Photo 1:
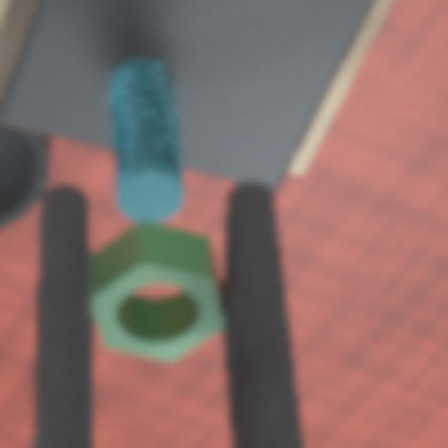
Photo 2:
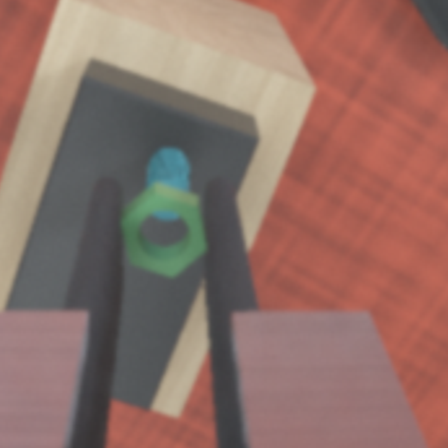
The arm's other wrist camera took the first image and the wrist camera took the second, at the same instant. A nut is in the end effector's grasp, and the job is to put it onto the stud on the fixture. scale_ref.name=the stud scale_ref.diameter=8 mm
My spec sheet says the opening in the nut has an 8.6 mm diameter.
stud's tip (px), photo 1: (150, 198)
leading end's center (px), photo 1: (155, 268)
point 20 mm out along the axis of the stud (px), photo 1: (159, 323)
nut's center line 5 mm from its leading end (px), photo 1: (157, 301)
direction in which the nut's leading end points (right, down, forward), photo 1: [-0.03, -0.68, 0.74]
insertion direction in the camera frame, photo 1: [-0.04, -0.65, 0.76]
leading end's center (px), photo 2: (164, 222)
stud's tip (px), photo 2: (166, 200)
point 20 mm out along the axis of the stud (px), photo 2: (163, 240)
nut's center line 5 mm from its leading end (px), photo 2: (164, 232)
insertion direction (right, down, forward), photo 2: [0.02, -0.33, 0.95]
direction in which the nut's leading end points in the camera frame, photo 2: [0.01, -0.29, 0.96]
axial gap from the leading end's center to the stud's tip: 11.6 mm
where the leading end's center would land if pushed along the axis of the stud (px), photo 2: (166, 200)
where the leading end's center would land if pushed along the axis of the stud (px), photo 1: (150, 197)
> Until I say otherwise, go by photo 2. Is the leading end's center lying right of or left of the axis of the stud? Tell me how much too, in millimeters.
0.0 mm
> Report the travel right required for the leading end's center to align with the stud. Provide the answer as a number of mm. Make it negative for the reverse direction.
0.0
